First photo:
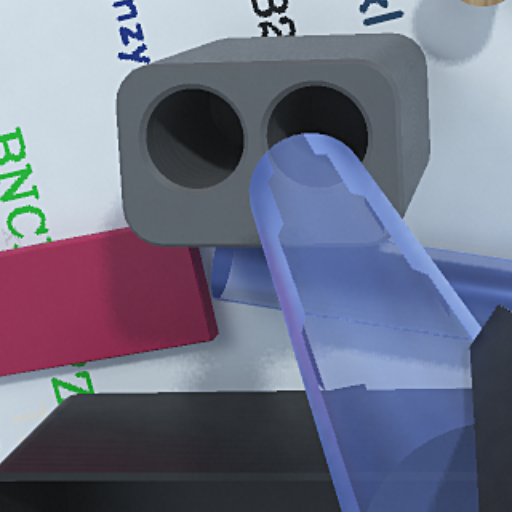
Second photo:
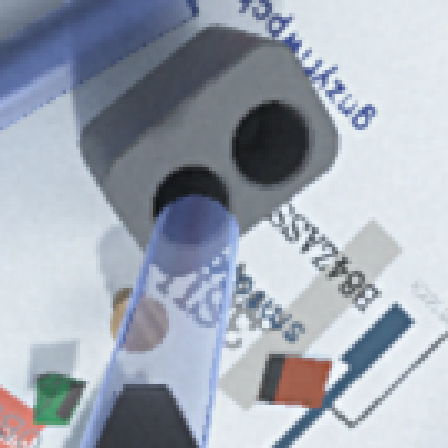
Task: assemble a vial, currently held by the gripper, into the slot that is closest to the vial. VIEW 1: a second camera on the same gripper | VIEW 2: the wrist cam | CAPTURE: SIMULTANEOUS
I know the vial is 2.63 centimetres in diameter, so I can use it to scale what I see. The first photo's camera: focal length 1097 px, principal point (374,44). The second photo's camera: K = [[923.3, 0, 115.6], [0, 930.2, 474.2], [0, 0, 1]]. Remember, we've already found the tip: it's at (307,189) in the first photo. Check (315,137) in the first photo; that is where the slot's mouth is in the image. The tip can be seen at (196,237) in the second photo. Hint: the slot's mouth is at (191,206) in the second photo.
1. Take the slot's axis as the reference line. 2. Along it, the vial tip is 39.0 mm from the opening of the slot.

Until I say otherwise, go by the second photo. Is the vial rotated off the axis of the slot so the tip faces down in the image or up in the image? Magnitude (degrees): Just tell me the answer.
Up, 8°

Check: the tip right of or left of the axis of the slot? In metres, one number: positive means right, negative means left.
-0.0072

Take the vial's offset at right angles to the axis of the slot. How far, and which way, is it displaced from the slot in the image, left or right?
7.2 mm left

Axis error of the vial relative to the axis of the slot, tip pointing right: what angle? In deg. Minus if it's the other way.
+18
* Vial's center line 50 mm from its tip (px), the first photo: (346,267)
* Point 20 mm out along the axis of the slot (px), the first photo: (299,153)
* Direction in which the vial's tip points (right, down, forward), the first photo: [-0.20, -0.15, 0.97]
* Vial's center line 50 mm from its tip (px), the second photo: (177,315)
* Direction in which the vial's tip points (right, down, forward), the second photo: [0.17, -0.60, 0.78]
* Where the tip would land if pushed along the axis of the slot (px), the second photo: (171,206)
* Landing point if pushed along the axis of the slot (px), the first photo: (338,154)
